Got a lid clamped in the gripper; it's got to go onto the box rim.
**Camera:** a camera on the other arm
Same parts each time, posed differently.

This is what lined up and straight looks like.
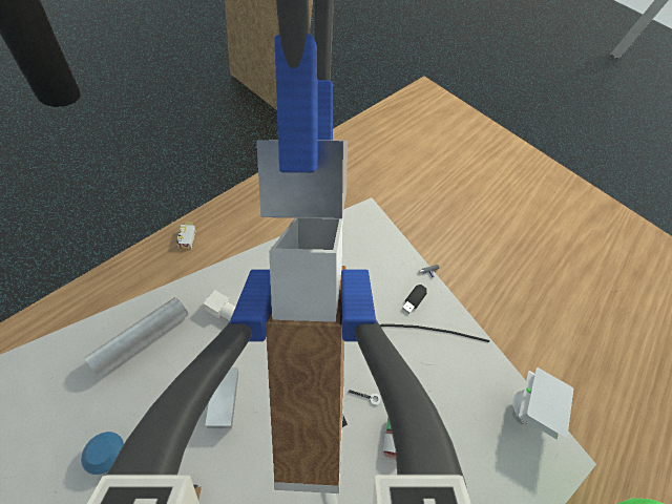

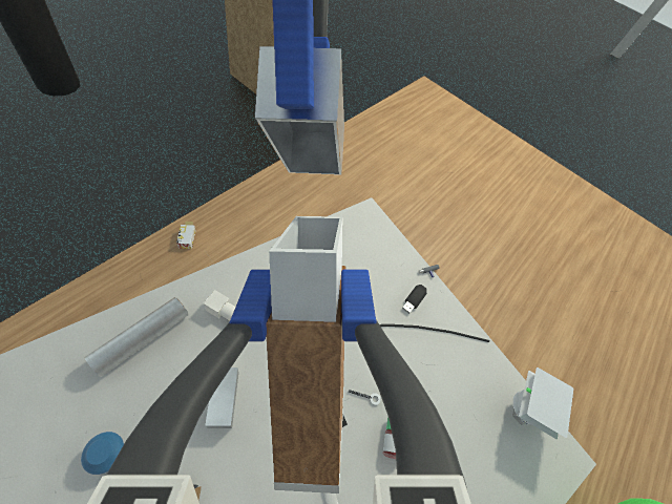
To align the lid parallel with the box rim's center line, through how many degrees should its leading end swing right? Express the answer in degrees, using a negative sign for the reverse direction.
4
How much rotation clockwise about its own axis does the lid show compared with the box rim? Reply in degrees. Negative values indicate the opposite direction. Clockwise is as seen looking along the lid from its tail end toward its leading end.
0
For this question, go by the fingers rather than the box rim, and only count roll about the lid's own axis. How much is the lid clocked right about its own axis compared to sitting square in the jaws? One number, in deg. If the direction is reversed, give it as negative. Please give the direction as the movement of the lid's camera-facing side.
0
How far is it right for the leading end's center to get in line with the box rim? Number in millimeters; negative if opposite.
2
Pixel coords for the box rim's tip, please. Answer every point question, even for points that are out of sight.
(312, 231)
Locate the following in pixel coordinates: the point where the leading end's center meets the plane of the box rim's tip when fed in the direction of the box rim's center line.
(308, 227)

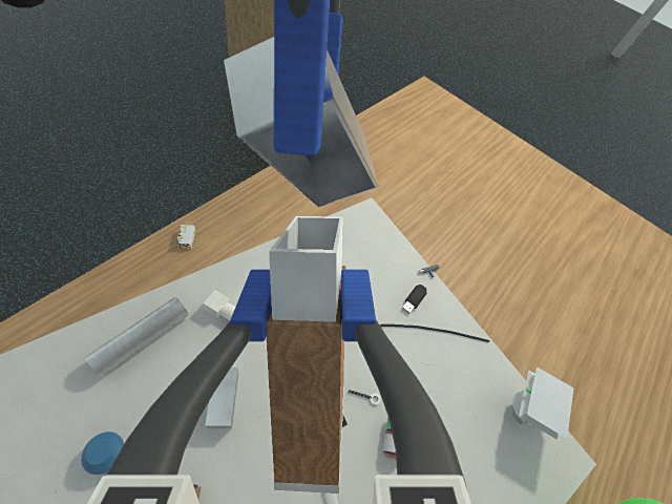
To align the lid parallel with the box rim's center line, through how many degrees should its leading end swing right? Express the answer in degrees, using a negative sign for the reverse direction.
-12
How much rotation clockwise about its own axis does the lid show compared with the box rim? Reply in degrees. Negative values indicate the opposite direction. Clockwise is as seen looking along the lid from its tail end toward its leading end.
11
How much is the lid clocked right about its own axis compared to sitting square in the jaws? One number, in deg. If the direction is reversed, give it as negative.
-2
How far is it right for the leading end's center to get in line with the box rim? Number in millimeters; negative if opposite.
-4
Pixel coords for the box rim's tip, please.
(312, 231)
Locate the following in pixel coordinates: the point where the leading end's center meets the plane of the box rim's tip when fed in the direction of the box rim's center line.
(323, 248)
